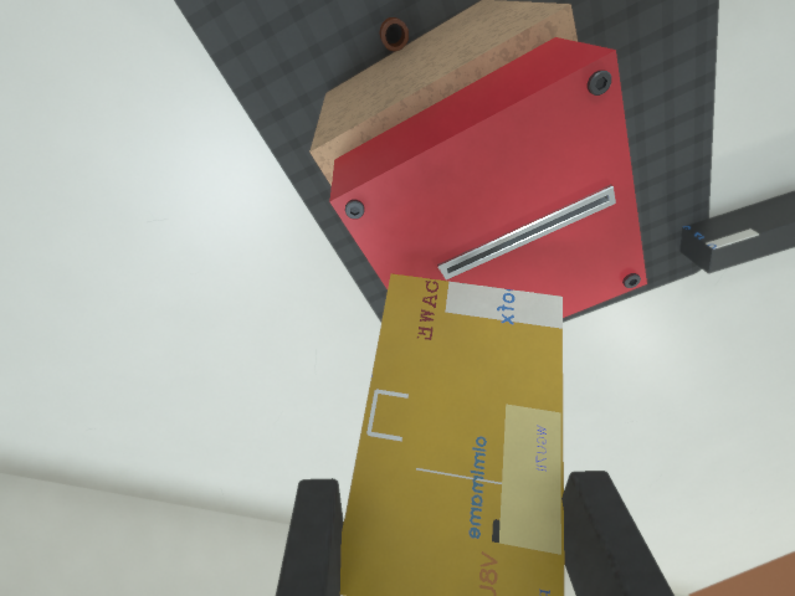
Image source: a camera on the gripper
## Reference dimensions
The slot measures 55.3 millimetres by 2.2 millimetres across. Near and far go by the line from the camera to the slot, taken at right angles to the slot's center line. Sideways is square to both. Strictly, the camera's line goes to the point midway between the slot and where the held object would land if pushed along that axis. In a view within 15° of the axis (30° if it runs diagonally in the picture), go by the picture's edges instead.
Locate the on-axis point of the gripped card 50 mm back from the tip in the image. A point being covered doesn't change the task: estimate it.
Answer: (459, 451)

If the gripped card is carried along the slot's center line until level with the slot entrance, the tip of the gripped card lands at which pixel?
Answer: (466, 264)

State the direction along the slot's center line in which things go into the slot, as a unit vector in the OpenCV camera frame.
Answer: [-0.09, -0.60, 0.80]

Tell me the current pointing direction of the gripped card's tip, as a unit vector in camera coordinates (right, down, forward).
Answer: [0.16, -0.90, 0.41]

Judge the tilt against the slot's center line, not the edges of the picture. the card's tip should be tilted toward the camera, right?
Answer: no

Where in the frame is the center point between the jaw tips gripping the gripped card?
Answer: (451, 505)

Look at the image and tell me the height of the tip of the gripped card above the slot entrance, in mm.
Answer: 12.1 mm

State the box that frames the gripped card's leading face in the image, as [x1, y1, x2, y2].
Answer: [395, 273, 557, 296]

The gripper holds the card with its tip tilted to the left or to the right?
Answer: The tip is tilted to the right.

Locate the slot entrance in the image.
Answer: (524, 236)

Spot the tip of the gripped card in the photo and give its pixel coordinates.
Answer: (474, 285)

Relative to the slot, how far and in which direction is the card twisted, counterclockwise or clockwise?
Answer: It's twisted 27° clockwise.

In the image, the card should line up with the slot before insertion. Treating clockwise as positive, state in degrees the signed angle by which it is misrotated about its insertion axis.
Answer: +27°

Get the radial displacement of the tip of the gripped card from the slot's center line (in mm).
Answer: 20.9 mm
